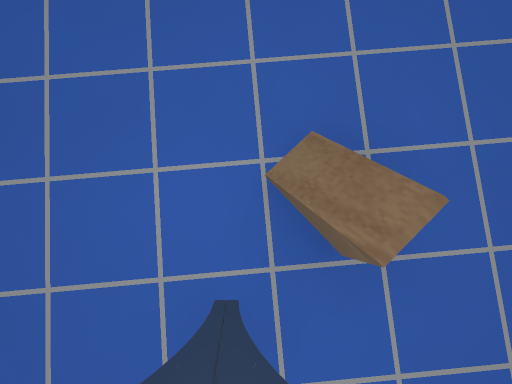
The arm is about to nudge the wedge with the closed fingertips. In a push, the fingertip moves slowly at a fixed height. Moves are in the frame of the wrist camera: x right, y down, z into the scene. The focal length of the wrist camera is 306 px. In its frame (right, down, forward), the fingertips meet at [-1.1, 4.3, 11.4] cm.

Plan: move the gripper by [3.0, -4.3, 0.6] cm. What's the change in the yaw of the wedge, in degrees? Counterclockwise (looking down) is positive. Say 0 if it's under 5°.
-19

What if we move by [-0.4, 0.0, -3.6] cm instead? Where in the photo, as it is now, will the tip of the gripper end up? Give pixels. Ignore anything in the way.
[198, 359]

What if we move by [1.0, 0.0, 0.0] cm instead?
[253, 306]

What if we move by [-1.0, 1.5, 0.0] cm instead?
[200, 347]

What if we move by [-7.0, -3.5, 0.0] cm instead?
[39, 213]
